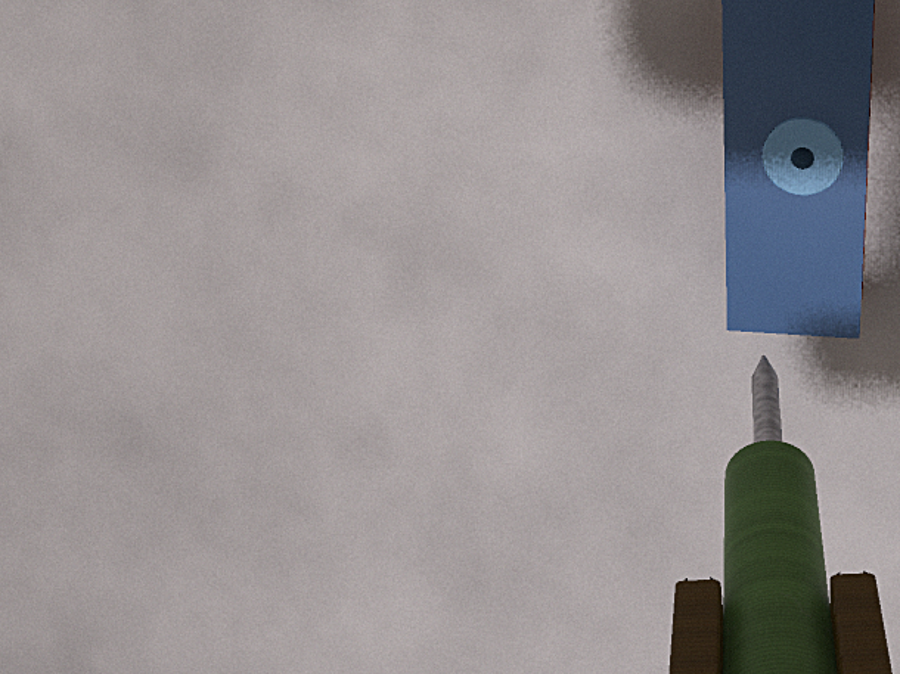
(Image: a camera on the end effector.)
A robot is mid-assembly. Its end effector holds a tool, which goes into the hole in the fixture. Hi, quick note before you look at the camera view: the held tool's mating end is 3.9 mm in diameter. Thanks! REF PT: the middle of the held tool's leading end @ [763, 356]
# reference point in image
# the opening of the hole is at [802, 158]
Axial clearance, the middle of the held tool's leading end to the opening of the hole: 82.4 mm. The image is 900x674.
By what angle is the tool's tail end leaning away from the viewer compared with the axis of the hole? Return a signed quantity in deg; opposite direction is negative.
0
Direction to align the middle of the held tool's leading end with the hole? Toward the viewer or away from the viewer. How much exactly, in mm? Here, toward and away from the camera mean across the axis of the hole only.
2.0 mm toward
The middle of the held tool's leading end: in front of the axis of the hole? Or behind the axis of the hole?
behind
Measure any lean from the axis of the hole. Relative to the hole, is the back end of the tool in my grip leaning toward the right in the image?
Yes
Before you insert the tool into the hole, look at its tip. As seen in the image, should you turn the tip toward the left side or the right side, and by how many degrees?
The right side, 8 degrees
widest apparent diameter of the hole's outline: 23 px
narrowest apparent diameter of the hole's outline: 22 px
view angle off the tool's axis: 34 deg
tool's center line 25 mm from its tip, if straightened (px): [742, 460]
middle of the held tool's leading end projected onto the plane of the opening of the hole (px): [802, 166]
